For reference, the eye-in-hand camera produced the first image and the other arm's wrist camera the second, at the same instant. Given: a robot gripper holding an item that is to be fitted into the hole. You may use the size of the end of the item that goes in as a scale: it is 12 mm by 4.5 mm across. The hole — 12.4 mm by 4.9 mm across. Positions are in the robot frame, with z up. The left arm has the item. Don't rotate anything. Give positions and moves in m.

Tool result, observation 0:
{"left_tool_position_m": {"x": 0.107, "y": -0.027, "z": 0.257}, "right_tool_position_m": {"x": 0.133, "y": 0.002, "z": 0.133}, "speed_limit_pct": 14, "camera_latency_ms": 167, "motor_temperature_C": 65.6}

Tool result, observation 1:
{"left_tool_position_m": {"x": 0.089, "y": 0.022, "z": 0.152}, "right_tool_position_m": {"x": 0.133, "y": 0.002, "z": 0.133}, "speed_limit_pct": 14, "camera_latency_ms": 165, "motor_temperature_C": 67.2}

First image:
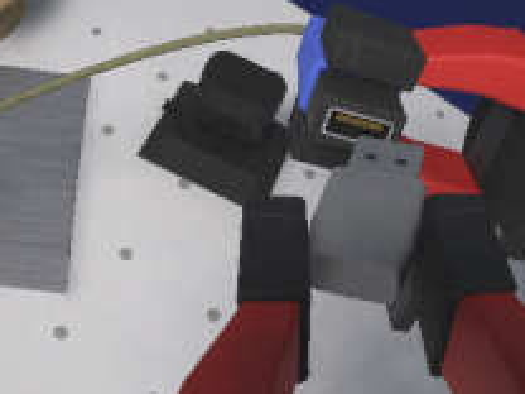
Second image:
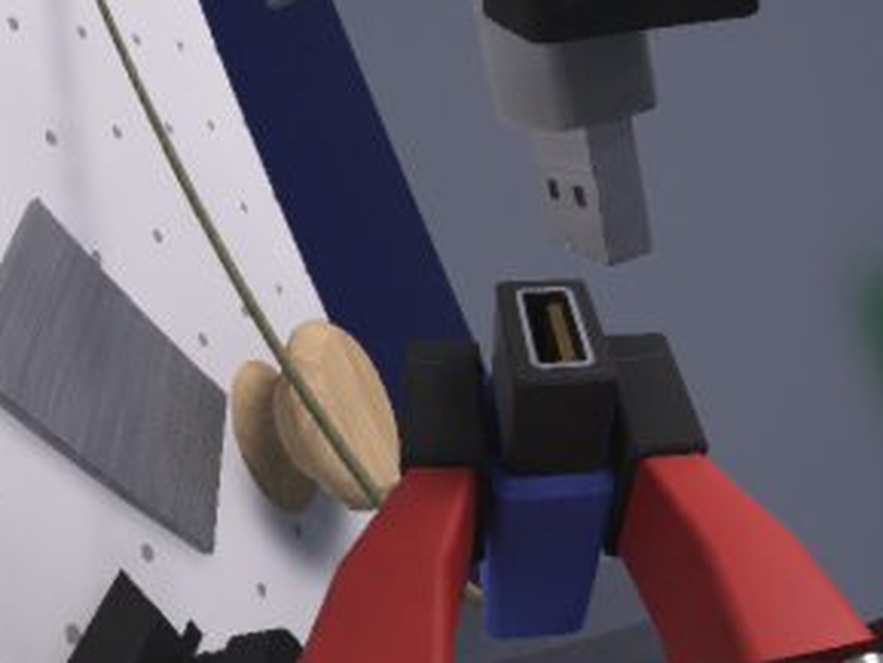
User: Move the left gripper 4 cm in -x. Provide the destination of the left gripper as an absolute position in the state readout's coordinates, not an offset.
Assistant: {"x": 0.049, "y": 0.022, "z": 0.152}
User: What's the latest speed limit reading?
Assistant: 14%
